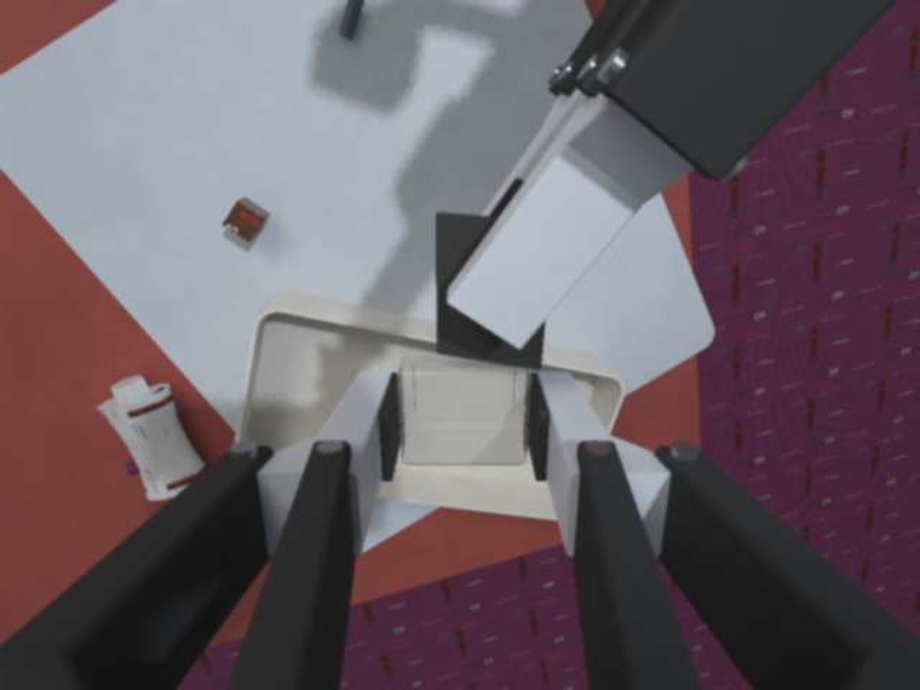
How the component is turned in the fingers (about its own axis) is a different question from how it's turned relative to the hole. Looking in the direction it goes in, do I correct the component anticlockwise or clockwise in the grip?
anticlockwise

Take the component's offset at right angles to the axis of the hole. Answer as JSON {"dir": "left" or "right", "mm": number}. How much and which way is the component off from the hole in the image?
{"dir": "right", "mm": 6}

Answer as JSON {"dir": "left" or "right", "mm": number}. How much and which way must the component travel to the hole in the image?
{"dir": "left", "mm": 6}

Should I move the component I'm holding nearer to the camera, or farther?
I should move it farther.

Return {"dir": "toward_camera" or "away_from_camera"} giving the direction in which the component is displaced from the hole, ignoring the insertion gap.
{"dir": "toward_camera"}

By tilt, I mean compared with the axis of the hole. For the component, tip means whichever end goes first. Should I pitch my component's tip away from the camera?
No.

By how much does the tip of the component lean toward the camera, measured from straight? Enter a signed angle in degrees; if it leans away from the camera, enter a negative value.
-2°

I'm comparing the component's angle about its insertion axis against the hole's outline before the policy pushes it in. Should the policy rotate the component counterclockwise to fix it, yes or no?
Yes.

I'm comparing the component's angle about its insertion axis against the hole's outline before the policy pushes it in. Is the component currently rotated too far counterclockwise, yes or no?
No.
